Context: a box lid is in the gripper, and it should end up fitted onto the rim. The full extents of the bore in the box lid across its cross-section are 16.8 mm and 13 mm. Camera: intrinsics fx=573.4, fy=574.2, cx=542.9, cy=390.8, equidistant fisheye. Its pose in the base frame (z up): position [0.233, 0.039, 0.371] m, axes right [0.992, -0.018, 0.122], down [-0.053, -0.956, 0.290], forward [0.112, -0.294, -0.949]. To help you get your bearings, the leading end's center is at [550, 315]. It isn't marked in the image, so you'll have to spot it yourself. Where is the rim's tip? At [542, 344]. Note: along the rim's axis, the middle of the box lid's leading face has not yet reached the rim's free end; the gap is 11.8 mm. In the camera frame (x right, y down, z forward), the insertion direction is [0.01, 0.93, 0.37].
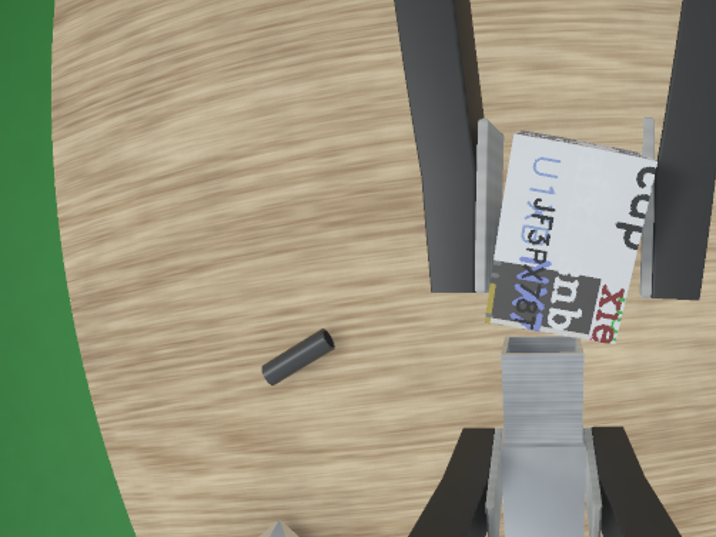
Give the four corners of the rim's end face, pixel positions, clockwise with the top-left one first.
[504, 336], [579, 335], [583, 353], [501, 354]
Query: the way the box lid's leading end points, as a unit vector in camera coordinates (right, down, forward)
[-0.17, 0.87, 0.46]
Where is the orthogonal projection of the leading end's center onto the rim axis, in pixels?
[541, 288]
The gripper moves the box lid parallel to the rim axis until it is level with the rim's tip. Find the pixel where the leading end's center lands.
[551, 382]
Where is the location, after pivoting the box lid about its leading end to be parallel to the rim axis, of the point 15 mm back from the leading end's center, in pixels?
[550, 224]
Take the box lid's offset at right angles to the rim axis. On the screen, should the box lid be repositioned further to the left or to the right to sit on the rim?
It should be repositioned further to the left.
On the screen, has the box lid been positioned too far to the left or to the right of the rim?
It has been positioned too far to the right.
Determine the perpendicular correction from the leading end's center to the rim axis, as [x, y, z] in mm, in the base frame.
[1.3, 1.8, -22.4]
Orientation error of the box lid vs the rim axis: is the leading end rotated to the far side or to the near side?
far side
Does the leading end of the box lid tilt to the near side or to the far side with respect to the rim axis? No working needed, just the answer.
far side
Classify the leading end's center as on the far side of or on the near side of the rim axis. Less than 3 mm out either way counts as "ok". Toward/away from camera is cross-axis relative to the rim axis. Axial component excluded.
near side
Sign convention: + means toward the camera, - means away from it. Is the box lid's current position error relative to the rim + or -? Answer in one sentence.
The error is +.
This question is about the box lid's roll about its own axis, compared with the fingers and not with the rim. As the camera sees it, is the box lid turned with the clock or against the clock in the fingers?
against
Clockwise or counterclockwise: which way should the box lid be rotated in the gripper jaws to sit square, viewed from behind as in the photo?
Clockwise
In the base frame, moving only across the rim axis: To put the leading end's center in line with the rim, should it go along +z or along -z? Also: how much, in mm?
22 mm -z
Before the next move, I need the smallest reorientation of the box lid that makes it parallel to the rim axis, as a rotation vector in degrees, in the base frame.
[-8, -1, 10]
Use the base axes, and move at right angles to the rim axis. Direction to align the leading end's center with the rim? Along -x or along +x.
+x
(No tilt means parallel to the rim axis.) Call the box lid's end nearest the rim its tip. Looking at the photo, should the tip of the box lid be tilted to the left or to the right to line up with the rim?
To the right.
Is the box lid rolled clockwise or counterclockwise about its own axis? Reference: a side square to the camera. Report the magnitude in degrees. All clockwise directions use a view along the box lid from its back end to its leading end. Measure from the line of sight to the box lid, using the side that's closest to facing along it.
3° counterclockwise
